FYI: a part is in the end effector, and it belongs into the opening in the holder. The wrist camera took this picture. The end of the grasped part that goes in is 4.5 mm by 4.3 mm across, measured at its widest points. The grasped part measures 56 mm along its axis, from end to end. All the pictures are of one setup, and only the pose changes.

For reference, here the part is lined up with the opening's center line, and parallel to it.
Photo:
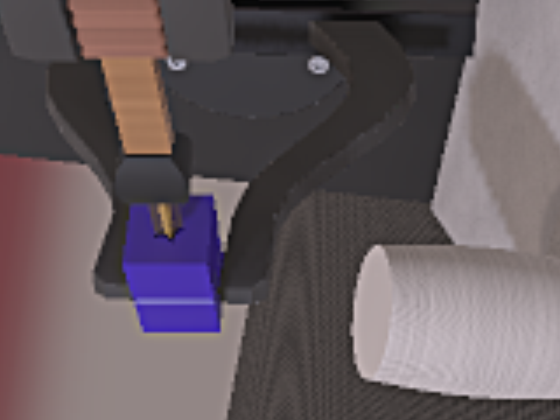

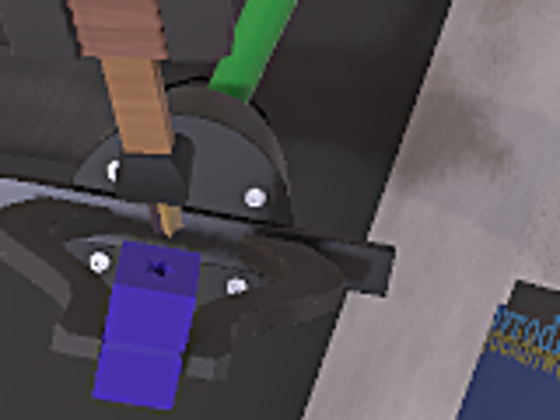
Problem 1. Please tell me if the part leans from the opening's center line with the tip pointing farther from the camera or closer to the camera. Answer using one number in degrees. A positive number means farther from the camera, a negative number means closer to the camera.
28
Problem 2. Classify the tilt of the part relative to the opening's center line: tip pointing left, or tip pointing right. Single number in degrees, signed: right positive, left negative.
13
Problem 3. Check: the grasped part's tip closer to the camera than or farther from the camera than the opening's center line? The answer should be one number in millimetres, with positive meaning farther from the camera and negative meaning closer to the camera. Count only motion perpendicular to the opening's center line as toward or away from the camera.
-2
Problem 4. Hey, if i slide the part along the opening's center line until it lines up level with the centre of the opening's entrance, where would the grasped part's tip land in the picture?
[158, 276]
